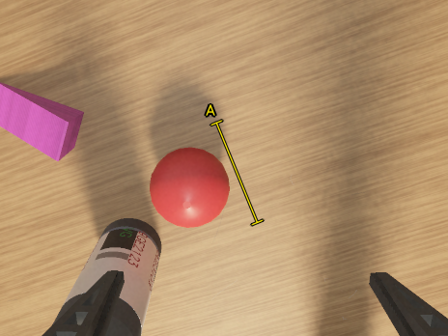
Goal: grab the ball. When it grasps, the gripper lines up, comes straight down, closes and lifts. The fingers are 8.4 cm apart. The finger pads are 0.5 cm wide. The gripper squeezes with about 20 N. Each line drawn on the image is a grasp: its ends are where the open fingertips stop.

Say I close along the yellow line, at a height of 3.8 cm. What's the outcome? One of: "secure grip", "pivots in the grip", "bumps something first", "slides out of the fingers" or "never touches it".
never touches it
